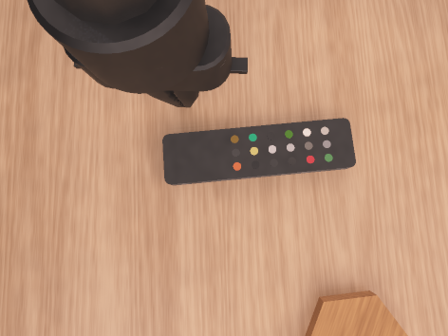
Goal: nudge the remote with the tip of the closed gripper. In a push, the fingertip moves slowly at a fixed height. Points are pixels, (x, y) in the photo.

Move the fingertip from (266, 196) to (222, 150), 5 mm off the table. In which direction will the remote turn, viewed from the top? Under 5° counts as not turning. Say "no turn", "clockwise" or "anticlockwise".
clockwise
